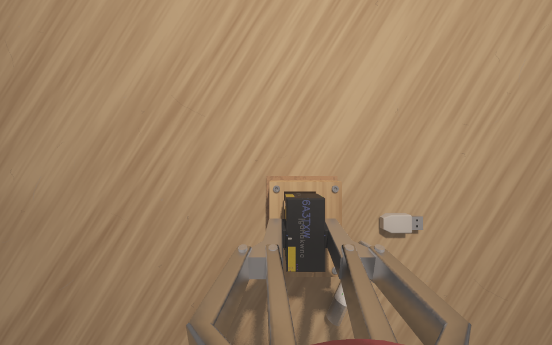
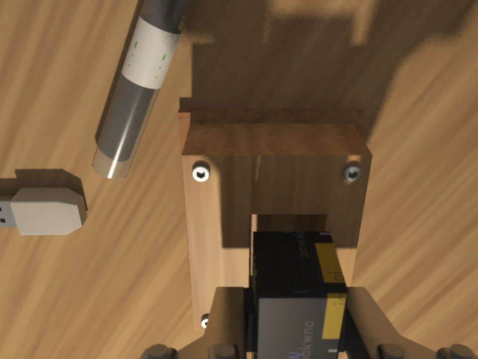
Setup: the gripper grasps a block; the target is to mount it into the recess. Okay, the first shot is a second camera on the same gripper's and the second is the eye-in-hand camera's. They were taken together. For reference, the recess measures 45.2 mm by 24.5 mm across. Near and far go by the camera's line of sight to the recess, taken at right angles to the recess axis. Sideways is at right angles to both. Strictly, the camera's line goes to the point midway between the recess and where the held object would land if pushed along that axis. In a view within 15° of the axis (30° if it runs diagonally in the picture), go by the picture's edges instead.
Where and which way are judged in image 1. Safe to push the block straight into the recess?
Yes. It's lined up and straight, so slide it straight in.
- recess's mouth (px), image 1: (300,220)
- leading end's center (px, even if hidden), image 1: (300,223)
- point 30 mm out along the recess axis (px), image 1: (305,233)
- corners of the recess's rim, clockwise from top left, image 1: (284,191), (315,191), (315,250), (284,250)
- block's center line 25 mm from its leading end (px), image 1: (305,234)
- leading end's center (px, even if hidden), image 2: (287,284)
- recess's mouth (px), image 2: (284,269)
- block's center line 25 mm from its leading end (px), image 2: (295,347)
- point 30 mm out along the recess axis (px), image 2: (294,340)
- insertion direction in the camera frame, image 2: [0.00, -0.49, 0.87]
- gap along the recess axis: 0.0072 m
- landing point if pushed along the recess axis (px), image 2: (285,269)
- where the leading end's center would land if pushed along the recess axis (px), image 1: (299,220)
